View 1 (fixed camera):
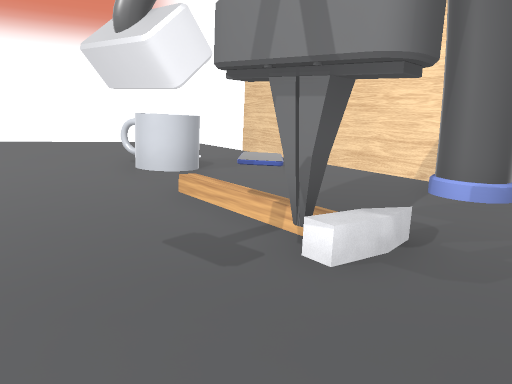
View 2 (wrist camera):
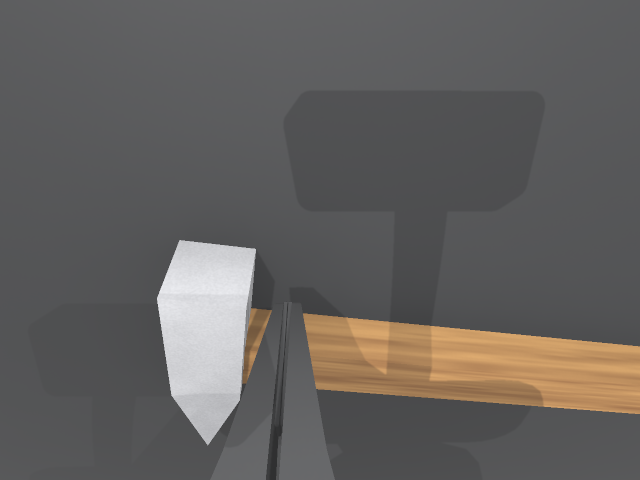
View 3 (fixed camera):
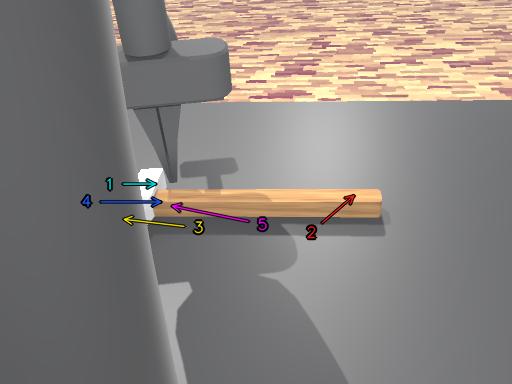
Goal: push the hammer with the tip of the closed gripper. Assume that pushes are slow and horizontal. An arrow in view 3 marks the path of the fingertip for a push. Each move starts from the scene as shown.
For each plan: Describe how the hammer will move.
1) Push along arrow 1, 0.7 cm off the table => It slides, and turns clockwise by about 15° (seen from above).
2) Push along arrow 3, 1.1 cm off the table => It slides, and turns clockwise by about 25° (seen from above).
